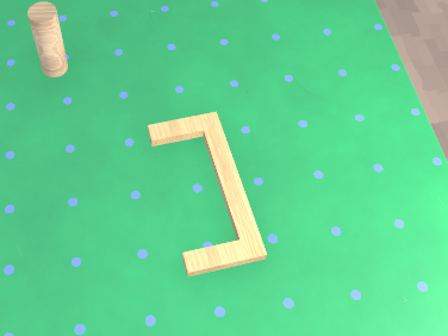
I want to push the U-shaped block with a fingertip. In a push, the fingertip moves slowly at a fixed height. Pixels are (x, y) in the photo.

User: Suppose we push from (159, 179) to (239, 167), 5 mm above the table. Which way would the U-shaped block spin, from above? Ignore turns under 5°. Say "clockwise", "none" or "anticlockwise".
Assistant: clockwise
